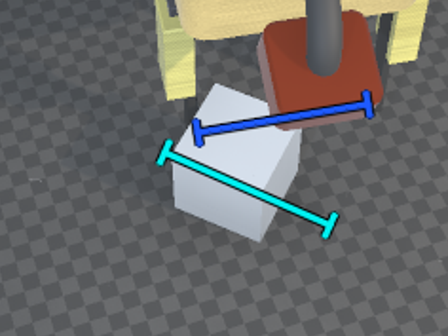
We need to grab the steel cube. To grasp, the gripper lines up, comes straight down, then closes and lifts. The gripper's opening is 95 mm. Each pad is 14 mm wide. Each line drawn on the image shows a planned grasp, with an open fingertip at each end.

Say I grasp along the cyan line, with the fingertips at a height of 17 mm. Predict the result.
It's held firmly, and lifts cleanly.
